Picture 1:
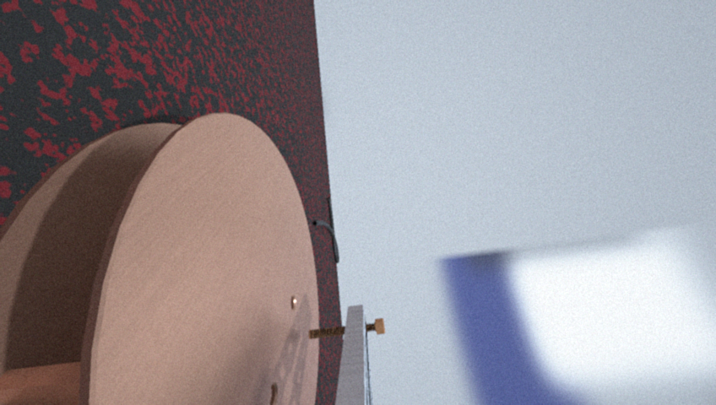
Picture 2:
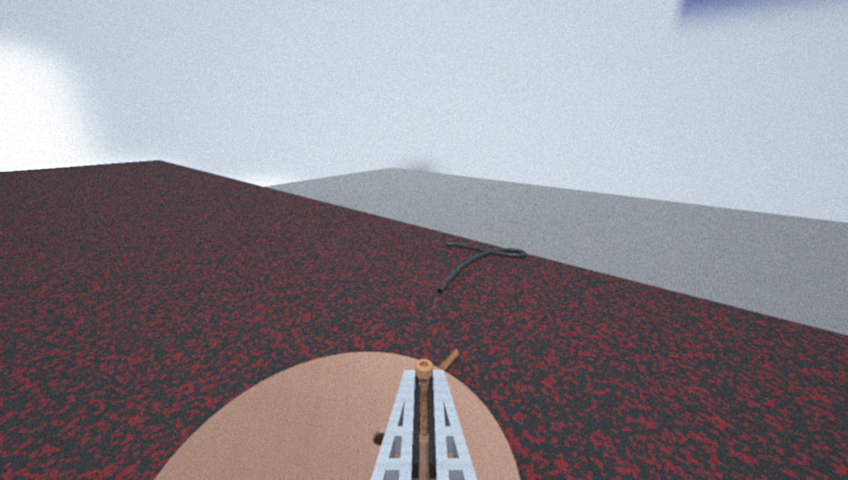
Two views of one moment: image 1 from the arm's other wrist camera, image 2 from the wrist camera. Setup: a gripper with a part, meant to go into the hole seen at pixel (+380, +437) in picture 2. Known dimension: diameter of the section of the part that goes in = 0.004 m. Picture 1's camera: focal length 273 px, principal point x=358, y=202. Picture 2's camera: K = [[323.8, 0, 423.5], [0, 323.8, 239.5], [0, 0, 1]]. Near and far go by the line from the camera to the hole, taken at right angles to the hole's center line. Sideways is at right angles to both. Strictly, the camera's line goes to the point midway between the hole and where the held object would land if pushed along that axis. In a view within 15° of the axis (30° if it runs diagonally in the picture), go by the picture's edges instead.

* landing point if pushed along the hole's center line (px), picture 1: x=301, y=335
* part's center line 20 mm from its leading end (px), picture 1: x=355, y=329

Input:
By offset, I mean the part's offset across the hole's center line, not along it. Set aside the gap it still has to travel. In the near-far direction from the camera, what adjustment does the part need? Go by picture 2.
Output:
Move it farther from the camera.

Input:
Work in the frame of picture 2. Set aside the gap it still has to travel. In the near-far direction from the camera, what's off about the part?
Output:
It's too near the camera.
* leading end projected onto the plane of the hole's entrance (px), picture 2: x=423, y=438

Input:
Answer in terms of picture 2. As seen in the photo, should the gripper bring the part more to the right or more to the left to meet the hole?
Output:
It should bring it more to the left.

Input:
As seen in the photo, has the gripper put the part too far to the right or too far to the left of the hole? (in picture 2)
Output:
It has put it too far to the right.
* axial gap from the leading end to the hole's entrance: 3.4 mm
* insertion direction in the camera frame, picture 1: [-0.99, 0.14, 0.05]
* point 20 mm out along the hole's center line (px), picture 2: x=377, y=398
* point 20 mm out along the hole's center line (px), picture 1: x=340, y=297
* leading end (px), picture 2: x=423, y=432
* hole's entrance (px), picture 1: x=293, y=302
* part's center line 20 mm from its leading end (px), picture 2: x=423, y=392
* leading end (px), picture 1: x=309, y=334
